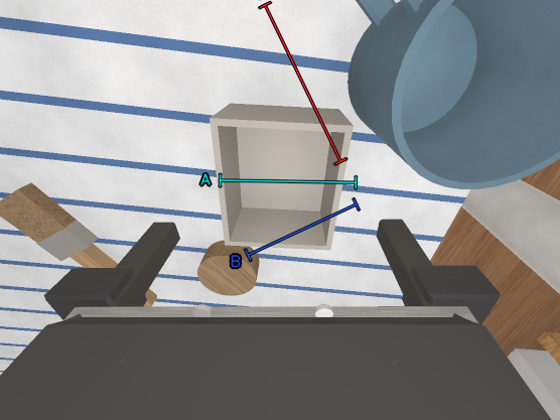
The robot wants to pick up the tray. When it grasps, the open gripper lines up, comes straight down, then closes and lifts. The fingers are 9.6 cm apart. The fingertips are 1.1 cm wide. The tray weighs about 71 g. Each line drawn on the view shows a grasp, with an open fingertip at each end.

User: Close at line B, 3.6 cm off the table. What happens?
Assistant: It slips out as the fingers close.
